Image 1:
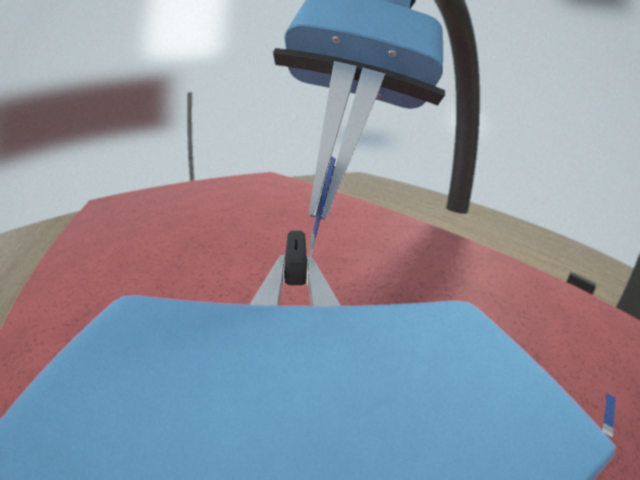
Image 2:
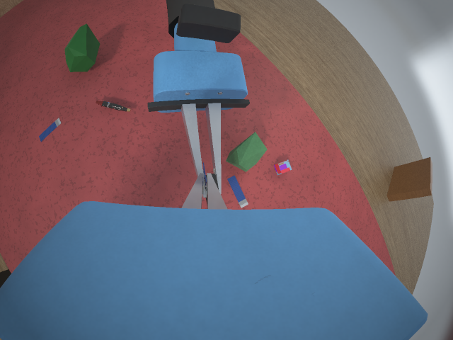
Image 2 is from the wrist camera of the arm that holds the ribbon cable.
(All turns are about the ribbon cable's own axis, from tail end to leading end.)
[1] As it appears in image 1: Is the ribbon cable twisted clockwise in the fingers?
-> No
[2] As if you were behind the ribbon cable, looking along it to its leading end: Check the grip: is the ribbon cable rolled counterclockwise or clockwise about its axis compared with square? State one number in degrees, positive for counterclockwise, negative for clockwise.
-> 11
